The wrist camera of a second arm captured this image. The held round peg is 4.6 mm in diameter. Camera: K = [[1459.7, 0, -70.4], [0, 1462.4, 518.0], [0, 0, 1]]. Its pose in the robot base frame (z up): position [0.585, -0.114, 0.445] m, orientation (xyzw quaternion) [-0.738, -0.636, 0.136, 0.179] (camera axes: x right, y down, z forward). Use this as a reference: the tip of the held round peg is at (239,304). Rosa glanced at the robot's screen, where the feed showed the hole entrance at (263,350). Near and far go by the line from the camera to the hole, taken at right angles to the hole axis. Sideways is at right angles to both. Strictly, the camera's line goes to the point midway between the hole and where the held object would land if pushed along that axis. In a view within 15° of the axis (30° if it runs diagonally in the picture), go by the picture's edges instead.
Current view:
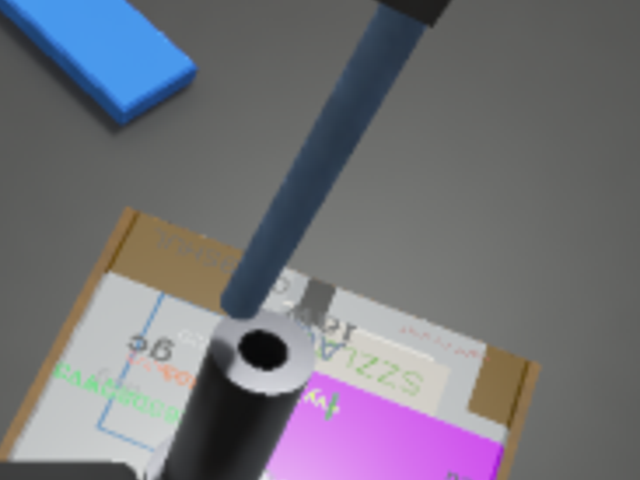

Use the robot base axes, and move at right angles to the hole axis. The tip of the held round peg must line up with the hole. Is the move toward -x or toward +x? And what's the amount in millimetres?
+x, 2.7 mm

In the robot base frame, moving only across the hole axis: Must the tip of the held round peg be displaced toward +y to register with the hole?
yes

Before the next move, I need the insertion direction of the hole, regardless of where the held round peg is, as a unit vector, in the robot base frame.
[0.08, -0.05, -1.00]

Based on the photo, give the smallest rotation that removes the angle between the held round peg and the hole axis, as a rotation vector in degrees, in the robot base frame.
[5, -3, 1]

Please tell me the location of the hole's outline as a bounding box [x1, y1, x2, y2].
[238, 329, 288, 370]

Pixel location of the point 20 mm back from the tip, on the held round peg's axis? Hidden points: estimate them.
(306,185)

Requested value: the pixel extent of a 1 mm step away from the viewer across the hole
6.7

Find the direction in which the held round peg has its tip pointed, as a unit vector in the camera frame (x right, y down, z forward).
[-0.16, 0.47, 0.87]

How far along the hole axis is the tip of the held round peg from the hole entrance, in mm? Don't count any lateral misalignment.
5.4 mm

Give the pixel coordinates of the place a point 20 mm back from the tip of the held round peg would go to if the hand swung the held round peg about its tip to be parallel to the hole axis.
(288,177)

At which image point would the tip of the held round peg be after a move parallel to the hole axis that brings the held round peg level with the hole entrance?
(227,334)
